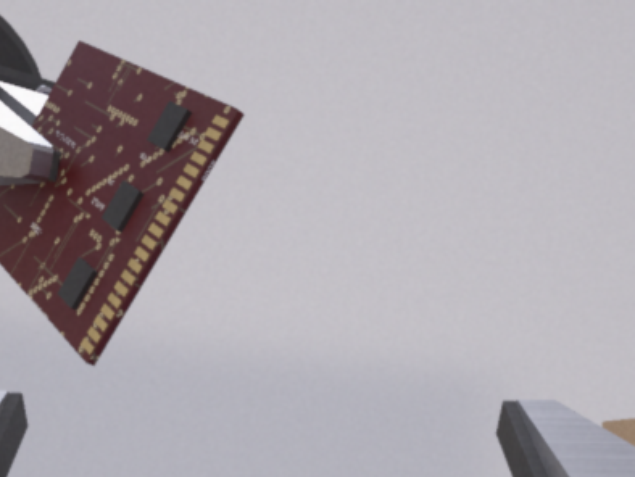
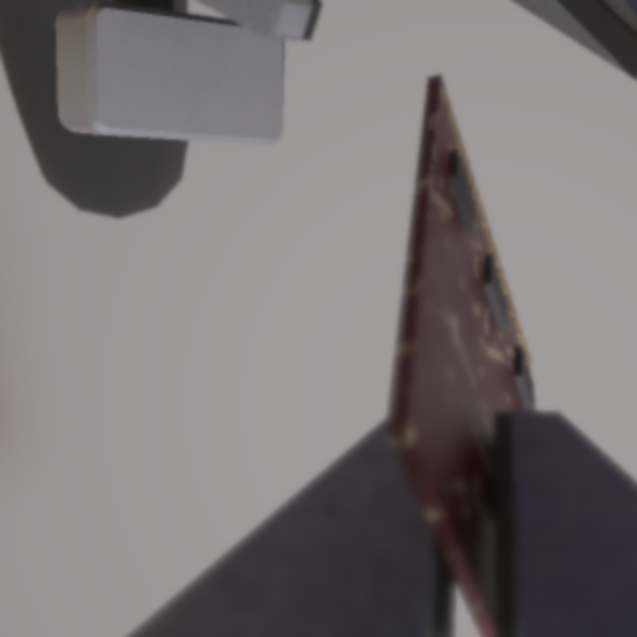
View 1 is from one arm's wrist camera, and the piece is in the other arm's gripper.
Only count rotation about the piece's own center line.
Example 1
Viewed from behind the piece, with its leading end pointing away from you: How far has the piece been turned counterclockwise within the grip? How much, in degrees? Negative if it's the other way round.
16
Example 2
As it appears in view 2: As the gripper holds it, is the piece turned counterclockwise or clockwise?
Counterclockwise
